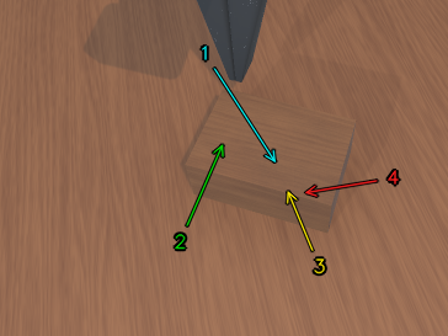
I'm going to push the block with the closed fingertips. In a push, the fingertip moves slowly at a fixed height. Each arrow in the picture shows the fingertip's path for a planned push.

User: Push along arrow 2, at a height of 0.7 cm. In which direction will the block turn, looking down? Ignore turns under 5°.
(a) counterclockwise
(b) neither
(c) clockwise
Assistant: c
